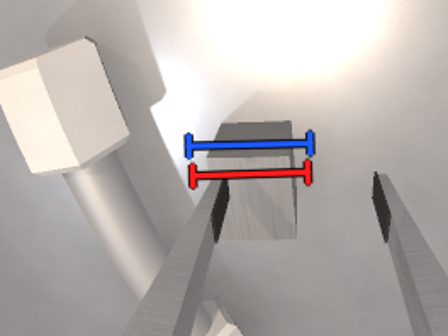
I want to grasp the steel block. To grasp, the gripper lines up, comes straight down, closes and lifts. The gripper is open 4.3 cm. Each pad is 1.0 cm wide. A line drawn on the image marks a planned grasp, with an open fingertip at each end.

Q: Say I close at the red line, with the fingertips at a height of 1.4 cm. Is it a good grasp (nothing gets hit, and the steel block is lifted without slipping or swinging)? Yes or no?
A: Yes
